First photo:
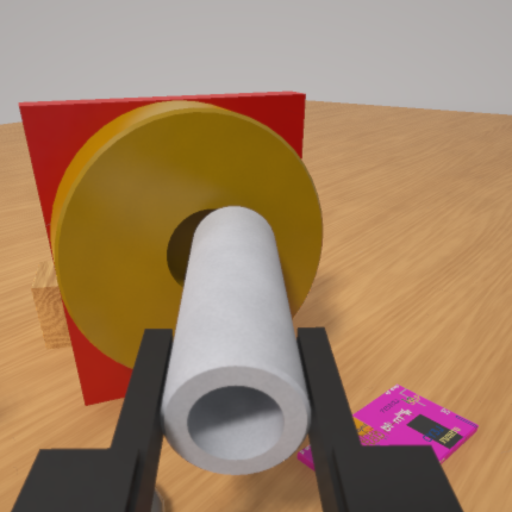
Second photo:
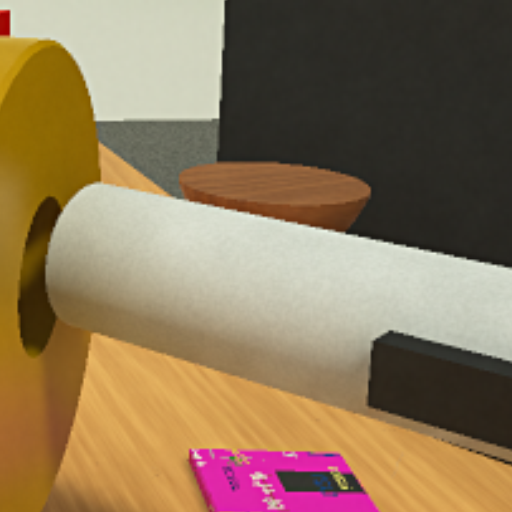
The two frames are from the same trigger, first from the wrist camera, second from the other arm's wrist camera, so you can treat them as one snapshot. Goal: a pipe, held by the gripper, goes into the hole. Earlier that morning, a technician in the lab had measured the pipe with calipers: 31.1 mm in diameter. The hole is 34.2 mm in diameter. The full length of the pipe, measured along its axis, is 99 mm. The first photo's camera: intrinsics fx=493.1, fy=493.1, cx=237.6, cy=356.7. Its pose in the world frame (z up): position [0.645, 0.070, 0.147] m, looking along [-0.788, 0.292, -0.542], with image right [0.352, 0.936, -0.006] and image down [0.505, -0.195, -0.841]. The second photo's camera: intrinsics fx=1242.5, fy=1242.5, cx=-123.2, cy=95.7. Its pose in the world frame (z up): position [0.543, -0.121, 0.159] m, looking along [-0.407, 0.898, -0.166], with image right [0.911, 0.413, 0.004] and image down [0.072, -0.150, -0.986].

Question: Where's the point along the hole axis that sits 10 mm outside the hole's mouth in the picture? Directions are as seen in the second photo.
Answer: [89, 282]
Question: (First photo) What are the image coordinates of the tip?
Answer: [234, 248]
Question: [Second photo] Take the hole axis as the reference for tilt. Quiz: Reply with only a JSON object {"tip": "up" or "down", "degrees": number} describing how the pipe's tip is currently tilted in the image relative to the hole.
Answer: {"tip": "up", "degrees": 6}
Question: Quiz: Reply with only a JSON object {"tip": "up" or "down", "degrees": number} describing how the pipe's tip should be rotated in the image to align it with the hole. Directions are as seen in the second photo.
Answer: {"tip": "down", "degrees": 6}
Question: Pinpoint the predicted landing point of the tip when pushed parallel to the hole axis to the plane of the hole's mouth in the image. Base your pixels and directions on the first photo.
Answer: [227, 241]
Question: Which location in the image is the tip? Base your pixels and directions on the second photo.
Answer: [89, 254]
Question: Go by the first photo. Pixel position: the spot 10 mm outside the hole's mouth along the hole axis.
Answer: [218, 262]
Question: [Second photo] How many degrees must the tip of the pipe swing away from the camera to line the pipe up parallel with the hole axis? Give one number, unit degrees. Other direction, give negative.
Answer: -19
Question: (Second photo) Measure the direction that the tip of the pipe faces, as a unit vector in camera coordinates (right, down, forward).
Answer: [-0.71, -0.13, 0.69]
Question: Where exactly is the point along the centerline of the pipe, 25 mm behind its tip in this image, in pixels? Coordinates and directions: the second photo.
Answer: [193, 281]
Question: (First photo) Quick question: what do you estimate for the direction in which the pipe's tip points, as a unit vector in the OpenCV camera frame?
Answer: [-0.01, -0.55, 0.84]
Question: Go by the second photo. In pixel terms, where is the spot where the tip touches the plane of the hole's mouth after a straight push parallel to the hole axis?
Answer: [53, 250]
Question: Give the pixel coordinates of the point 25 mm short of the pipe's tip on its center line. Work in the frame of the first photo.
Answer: [234, 275]
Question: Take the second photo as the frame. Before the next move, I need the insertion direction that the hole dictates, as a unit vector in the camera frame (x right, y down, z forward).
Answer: [-0.91, -0.07, 0.41]
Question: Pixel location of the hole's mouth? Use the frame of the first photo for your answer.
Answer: [209, 253]
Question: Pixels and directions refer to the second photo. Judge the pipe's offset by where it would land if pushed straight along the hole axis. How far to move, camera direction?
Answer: 5.6 mm toward the camera.
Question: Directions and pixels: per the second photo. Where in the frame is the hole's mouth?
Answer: [43, 276]
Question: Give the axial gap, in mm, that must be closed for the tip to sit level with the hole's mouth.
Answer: 8.0 mm
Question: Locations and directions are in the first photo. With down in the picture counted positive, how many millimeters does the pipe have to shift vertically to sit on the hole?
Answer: 3.9 mm
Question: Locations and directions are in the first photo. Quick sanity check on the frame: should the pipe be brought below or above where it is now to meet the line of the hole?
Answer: Below
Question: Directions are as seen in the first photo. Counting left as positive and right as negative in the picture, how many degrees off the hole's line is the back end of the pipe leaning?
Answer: 20°
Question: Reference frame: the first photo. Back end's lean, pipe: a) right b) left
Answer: b
